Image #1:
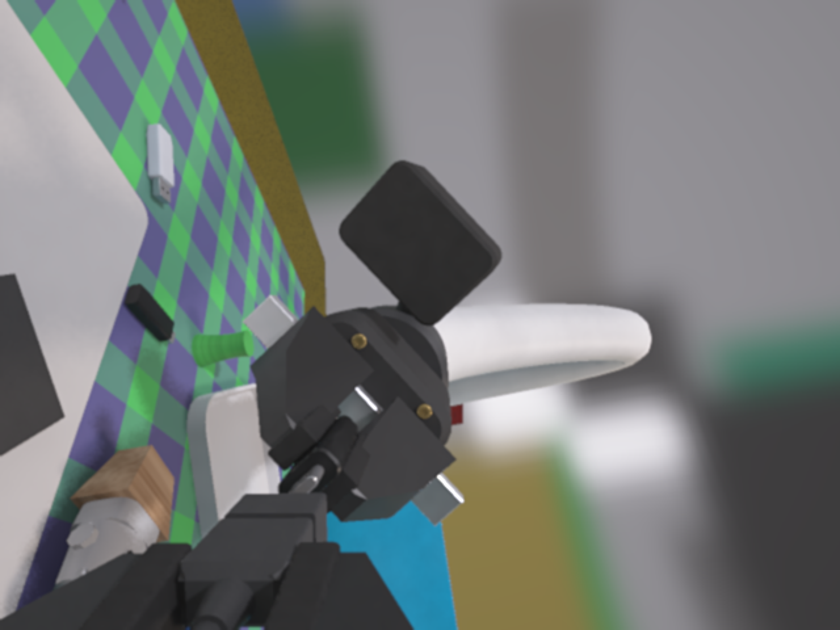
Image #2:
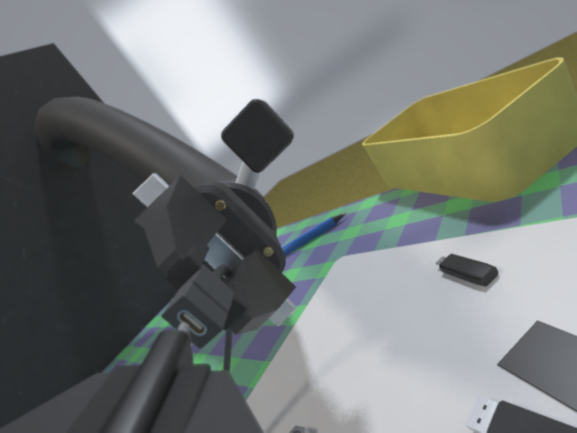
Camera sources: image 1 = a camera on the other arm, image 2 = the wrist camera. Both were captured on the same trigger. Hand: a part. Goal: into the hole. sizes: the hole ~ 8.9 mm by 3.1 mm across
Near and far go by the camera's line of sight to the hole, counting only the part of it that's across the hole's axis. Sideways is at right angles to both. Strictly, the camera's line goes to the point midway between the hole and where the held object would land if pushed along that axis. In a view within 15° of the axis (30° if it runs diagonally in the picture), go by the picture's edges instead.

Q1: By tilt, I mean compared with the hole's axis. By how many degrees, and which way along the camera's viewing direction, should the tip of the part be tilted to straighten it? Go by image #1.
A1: 3° away from the camera

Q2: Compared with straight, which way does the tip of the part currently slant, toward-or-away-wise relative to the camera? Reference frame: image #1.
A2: Toward the camera

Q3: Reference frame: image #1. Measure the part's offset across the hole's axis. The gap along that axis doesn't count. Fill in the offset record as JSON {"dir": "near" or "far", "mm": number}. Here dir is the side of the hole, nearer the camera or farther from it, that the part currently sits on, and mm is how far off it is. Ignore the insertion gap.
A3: {"dir": "near", "mm": 1.6}
